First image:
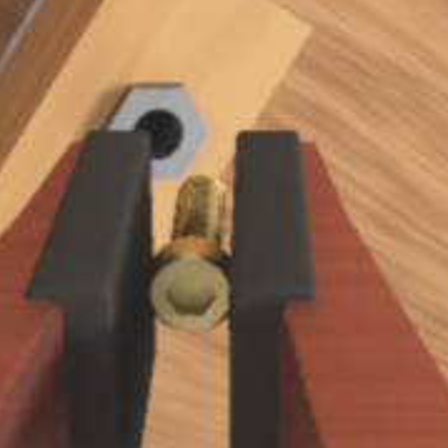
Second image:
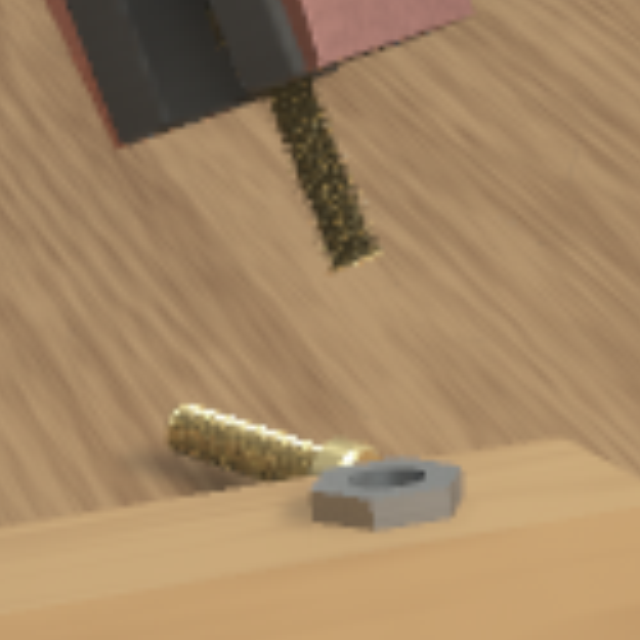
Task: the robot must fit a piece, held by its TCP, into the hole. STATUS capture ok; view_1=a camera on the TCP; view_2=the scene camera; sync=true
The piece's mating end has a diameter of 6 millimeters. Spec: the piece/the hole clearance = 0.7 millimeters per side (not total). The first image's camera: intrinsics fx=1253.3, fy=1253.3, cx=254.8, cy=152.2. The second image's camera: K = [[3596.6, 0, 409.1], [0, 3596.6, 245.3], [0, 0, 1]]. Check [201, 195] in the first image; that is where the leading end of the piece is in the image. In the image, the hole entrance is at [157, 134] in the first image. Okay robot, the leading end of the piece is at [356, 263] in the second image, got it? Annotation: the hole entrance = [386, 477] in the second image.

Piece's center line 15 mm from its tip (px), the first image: [196, 246]
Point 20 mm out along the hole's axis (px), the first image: [200, 178]
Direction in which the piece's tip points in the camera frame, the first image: [0.00, -0.34, 0.94]
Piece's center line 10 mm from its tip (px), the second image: [317, 161]
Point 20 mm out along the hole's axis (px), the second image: [370, 267]
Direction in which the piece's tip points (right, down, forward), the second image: [0.36, 0.93, 0.03]
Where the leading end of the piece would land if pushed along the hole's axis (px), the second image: [372, 483]
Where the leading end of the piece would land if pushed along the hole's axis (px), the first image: [157, 148]
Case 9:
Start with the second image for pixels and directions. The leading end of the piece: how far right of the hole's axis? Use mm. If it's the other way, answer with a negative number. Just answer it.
-1
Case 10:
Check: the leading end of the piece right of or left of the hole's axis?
Left
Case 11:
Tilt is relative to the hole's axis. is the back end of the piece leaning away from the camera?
yes
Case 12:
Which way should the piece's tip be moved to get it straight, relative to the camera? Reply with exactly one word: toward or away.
away
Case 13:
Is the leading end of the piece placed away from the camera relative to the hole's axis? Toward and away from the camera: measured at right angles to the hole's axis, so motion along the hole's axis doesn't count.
No
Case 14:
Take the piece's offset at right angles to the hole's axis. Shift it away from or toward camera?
Away
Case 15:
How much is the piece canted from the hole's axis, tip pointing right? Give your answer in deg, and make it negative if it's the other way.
17
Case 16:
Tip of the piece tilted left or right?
Right
